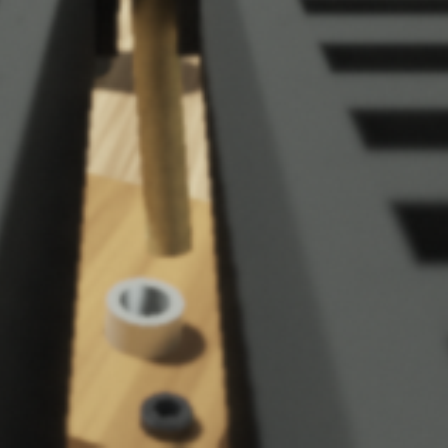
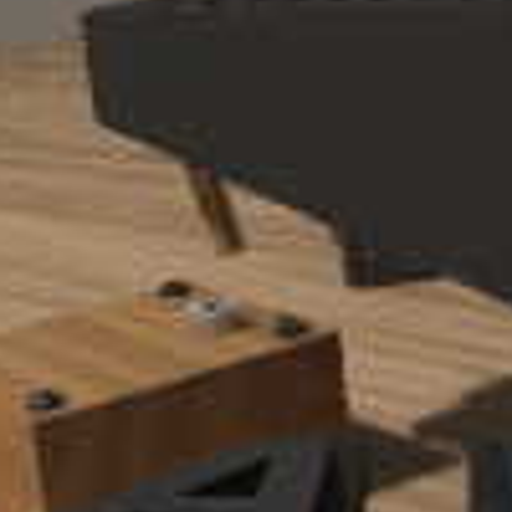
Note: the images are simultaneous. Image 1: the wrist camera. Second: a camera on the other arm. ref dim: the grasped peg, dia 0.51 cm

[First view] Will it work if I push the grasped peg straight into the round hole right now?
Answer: Not yet. Tilt the grasped peg's rear end 8° to the right and 8° toward the viewer, pivoting on its tip. Shift the grasped peg 2 mm to the left and 4 mm away from the viewer. Then slide it straight in.
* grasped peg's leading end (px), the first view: (169, 248)
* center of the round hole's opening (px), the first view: (145, 300)
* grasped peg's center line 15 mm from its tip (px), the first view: (160, 107)
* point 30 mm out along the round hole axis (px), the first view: (163, 42)
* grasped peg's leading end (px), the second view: (231, 252)
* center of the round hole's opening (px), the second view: (210, 306)
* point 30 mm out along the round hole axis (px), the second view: (188, 124)
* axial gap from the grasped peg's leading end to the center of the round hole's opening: 9 mm
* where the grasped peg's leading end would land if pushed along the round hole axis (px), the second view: (237, 304)
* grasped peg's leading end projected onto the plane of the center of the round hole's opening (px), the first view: (164, 323)

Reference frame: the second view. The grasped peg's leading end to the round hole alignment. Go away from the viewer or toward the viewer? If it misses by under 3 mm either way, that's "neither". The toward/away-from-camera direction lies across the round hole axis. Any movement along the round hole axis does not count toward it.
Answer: neither
